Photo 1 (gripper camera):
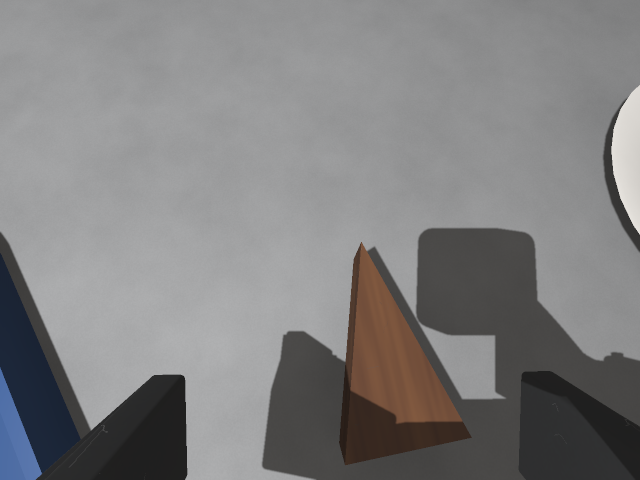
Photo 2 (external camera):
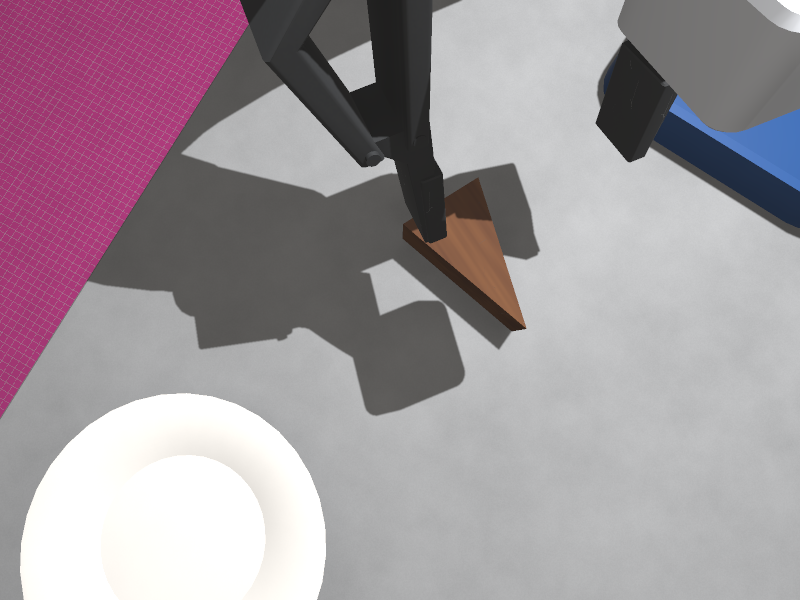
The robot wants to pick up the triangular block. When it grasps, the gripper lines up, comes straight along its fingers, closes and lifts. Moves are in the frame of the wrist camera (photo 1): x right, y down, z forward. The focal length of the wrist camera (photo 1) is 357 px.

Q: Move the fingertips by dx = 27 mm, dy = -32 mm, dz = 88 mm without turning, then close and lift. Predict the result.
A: It's held firmly, and lifts cleanly.

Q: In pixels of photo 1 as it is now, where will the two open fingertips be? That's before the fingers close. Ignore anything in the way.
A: [307, 268] and [473, 268]

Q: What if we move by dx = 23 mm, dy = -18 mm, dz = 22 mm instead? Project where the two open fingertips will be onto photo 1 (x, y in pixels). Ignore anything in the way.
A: [288, 330] and [553, 328]

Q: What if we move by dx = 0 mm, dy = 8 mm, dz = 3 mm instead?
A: [191, 451] and [512, 446]

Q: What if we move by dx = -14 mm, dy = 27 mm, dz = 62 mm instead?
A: [209, 411] and [405, 409]

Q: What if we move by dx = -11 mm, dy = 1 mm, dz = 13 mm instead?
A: [165, 404] and [456, 401]

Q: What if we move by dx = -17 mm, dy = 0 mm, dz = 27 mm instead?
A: [164, 382] and [419, 379]

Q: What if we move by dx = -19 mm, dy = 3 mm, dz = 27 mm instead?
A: [159, 391] and [414, 389]

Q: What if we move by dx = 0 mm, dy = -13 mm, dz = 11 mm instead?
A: [201, 358] and [497, 355]
